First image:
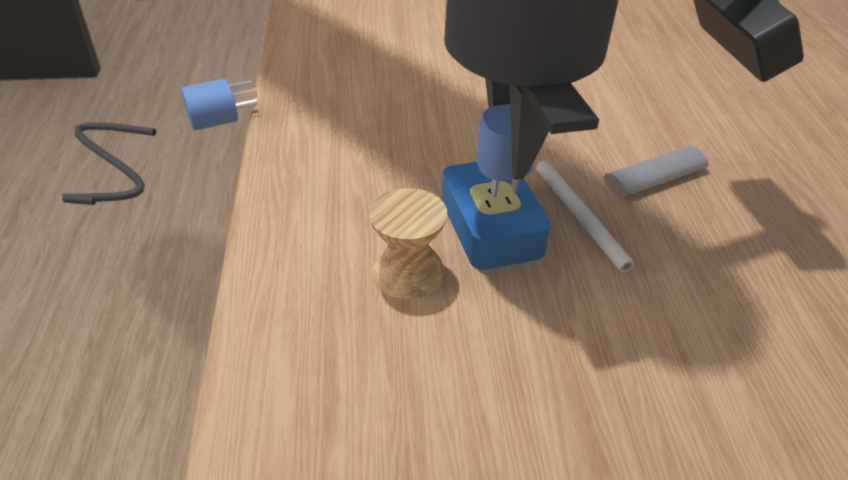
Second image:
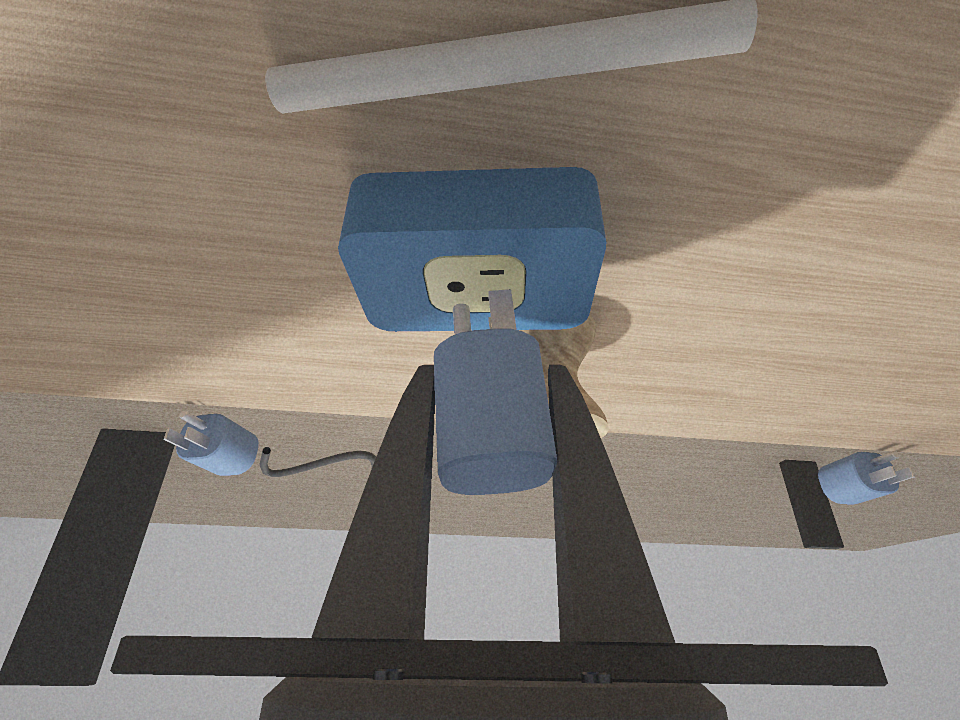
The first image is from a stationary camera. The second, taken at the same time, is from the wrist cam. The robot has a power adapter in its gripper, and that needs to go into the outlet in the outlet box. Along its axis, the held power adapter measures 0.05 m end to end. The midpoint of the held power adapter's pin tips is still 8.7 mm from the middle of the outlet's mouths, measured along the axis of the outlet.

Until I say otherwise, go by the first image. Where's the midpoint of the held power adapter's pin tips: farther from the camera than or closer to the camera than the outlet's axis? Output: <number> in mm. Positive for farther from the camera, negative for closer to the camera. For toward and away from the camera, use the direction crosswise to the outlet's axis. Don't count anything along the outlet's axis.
-0.9
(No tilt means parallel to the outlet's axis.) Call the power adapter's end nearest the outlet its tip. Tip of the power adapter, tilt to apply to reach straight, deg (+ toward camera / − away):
5°
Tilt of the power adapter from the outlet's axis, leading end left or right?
left
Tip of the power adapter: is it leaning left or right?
Left.
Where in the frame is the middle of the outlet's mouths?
[495, 196]
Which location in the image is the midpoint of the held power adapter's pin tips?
[501, 186]
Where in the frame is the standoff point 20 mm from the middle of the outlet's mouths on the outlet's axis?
[497, 170]
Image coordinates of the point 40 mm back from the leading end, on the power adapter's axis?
[508, 133]
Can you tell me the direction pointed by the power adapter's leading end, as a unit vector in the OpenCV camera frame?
[-0.03, 0.68, 0.74]
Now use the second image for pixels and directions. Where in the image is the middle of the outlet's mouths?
[475, 286]
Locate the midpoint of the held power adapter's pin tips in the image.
[481, 305]
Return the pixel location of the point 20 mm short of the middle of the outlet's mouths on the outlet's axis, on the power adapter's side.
[474, 343]
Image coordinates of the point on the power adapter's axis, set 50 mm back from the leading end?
[497, 476]
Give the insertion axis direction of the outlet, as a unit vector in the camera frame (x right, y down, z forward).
[0.01, -0.87, 0.50]
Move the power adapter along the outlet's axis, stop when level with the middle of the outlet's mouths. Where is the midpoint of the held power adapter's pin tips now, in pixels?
[481, 281]
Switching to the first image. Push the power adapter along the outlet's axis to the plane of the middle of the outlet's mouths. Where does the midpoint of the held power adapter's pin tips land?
[499, 198]
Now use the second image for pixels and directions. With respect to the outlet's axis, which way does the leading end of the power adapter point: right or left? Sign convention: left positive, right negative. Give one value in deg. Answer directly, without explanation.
5
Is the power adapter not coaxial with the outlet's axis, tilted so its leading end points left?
yes
